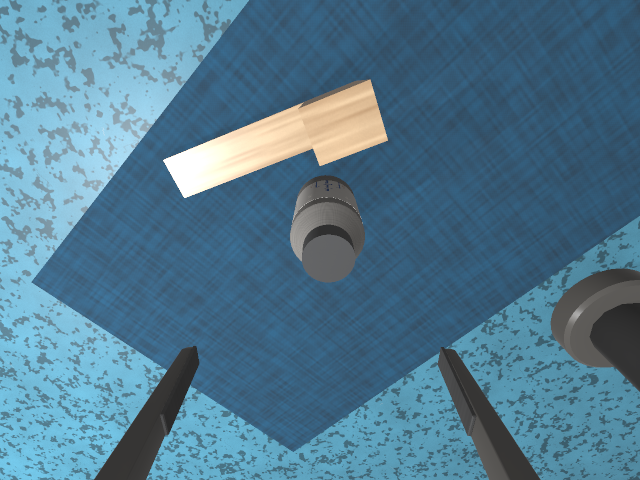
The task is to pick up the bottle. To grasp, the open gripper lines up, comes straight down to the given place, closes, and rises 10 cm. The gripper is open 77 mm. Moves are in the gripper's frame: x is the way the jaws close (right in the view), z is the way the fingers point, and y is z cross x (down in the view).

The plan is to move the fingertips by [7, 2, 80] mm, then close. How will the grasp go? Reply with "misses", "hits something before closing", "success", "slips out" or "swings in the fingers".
success

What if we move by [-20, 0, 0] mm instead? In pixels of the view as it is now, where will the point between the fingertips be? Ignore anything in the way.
[257, 353]

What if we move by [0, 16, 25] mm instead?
[318, 341]

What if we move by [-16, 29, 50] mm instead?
[285, 328]

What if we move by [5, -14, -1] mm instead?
[334, 320]

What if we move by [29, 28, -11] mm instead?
[408, 448]

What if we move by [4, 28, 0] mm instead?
[329, 417]

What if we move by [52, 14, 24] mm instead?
[448, 338]

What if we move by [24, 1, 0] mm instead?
[392, 358]
